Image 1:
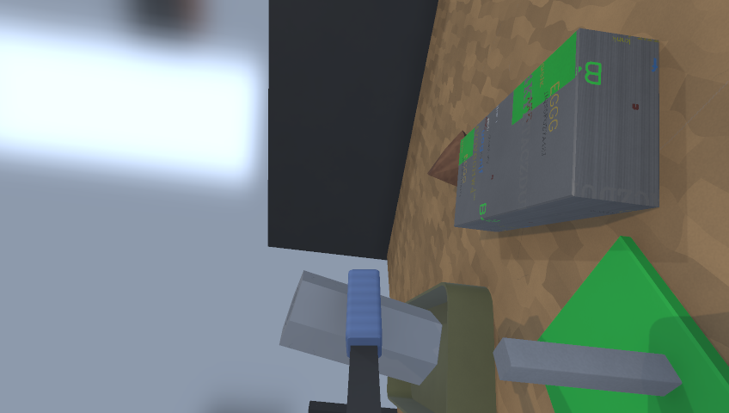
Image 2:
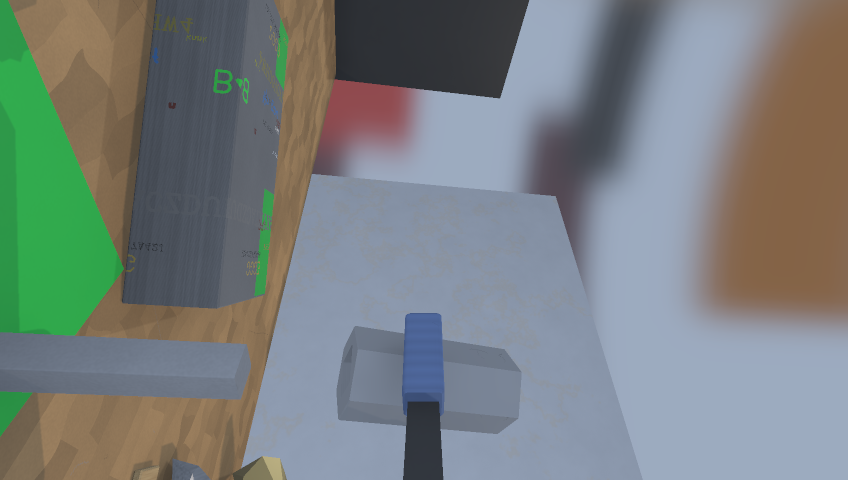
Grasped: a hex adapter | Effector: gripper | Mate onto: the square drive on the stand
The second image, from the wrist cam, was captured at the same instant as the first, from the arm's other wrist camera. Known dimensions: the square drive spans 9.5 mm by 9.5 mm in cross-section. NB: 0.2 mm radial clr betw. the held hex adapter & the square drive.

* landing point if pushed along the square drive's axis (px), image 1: (500,354)
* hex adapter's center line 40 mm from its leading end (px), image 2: (490,389)

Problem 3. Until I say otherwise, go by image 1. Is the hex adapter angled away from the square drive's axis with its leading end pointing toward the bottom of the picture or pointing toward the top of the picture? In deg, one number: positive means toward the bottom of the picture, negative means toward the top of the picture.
10
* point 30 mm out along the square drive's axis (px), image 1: (406,349)
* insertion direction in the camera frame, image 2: [-0.99, -0.08, -0.11]
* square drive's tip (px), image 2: (243,371)
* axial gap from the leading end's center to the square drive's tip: 0.0239 m

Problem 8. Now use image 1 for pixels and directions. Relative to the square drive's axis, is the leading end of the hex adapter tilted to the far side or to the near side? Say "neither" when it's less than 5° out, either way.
far side

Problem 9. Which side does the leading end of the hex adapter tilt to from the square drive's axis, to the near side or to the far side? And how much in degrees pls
far side, 10°
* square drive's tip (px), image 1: (501,358)
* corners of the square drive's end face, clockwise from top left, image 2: (246,342), (251,366), (240,400), (234,378)
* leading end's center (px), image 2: (346,371)
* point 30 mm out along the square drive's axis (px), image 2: (370,376)
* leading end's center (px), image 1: (425,346)
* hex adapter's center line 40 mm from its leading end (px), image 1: (302,309)

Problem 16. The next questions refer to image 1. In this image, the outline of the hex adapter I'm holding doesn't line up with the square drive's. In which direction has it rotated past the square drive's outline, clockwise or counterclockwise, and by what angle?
Counterclockwise, 6°.
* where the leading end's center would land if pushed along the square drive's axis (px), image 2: (245,367)
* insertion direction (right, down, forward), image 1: [0.99, 0.12, 0.05]

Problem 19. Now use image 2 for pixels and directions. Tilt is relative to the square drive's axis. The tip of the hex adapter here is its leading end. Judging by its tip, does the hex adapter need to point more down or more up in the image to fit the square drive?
down
